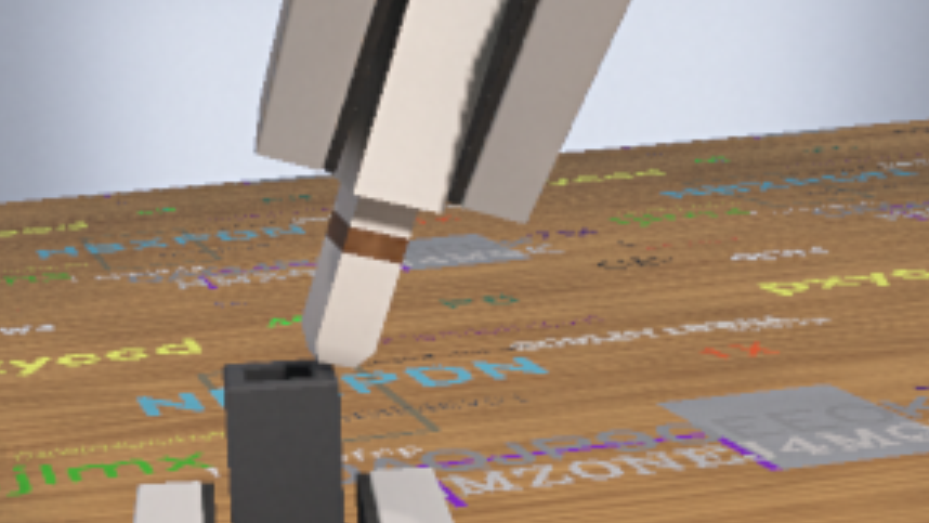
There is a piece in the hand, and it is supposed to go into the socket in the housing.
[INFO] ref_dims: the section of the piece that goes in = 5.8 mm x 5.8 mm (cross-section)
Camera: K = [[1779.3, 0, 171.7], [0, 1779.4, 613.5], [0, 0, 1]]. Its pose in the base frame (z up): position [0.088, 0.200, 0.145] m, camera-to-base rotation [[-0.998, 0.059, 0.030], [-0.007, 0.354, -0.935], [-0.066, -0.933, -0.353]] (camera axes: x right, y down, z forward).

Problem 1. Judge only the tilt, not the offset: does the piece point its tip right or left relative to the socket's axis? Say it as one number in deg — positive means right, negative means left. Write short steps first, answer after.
Tip at [331, 358]
30 mm back along its center line: [425, 38]
If it were straight, that would be at [319, 26]
The difference has a component of 105.4 px right
At about 11.36 px/mm, that's 105.4 / 11.36 = 9.3 mm
Its back end leans asin(9.3 / 30) = 18° that way, so its tip points left
Final answer: -18
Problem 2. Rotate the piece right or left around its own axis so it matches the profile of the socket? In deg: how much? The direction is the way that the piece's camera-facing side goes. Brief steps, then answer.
Across its tip, its midline runs from [313, 355] to [349, 361]
Matched to the socket, that would run from [312, 353] to [349, 363]
So it's rolled about 12° right
Final answer: 12° left
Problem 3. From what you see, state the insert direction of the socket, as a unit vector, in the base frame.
[0.00, 0.01, -1.00]
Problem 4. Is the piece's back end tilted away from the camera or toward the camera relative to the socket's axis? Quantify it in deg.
4° toward
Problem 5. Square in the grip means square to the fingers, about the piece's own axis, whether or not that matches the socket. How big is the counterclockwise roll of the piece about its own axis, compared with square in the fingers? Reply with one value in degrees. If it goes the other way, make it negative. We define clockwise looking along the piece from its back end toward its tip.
12
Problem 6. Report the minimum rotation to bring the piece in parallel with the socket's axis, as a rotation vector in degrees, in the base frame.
[5, 18, 0]
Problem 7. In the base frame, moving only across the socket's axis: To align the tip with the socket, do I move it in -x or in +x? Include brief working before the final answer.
Move right ≈ -5.0 mm, along [-1.00, 0.05, 0.00]
Move away from the camera ≈ -0.5 mm, along [-0.05, -1.00, -0.01]
x: -5.0 × -1.0 + -0.5 × -0.05 = 5.0 mm
Final answer: +x
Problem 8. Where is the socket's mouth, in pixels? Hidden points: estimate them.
[279, 371]
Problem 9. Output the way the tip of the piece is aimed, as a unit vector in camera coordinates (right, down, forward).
[-0.24, 0.88, 0.41]
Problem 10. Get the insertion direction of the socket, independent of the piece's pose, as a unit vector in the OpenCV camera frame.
[0.07, 0.94, 0.34]
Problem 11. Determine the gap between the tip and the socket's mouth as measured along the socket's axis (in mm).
0.9
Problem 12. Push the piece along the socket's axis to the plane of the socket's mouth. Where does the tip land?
[331, 368]
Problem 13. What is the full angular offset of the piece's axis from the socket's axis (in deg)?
18
